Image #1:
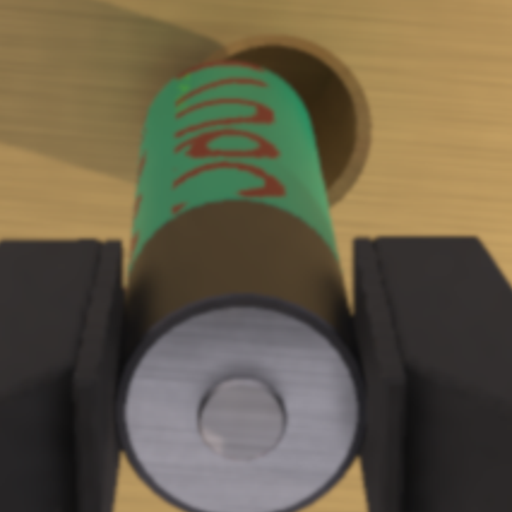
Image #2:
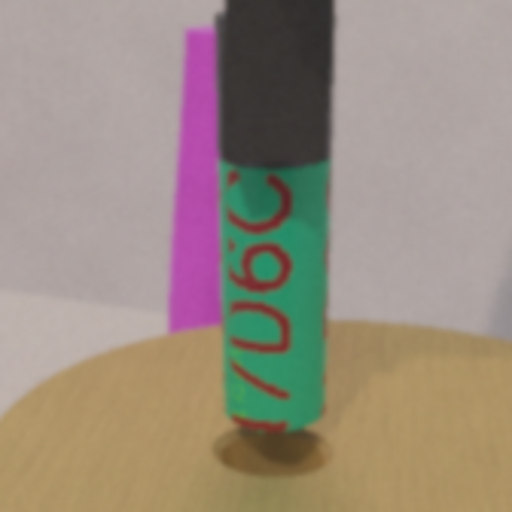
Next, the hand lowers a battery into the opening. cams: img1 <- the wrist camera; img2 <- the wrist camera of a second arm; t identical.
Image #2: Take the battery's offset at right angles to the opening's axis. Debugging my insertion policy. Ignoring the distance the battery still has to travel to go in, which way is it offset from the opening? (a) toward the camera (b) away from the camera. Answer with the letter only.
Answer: b
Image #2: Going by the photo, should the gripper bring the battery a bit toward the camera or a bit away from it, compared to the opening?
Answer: A bit toward the camera, 5 mm.
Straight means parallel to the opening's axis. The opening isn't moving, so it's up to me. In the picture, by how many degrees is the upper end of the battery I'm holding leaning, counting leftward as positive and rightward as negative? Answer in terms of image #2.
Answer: 2°
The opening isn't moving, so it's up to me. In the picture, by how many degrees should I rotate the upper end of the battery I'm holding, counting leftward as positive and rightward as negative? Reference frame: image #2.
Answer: -2°
